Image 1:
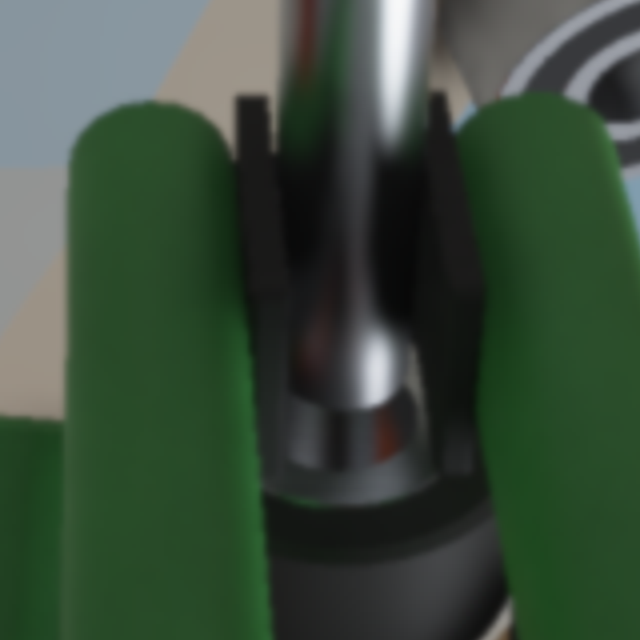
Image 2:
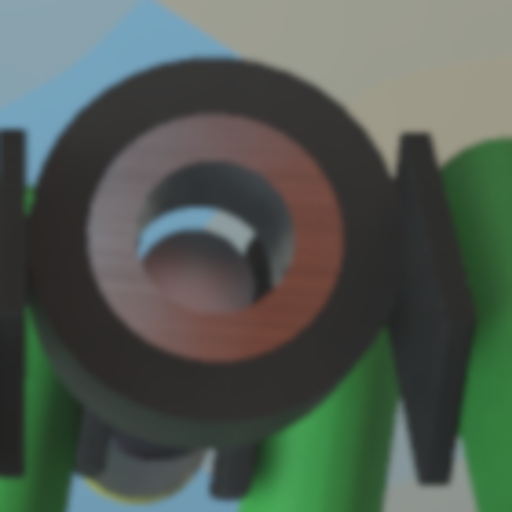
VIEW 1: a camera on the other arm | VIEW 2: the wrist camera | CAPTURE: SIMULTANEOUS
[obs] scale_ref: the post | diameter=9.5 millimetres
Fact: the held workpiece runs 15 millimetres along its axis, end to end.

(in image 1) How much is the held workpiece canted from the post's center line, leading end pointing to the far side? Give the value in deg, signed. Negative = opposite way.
-0.4
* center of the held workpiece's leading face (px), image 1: (336,411)
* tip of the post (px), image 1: (339,360)
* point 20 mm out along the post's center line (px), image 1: (330,552)
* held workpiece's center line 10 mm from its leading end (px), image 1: (332,507)
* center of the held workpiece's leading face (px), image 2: (199,278)
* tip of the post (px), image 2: (194,286)
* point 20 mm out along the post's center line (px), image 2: (215,229)
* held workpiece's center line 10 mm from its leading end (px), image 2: (209,250)
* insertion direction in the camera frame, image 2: [0.06, 0.21, 0.98]
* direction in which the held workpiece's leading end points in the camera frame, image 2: [0.06, 0.22, 0.97]
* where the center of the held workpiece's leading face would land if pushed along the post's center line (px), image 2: (194,290)
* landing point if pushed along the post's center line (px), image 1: (339,364)
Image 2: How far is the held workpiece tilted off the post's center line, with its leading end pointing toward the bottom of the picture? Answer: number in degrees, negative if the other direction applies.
+0.4
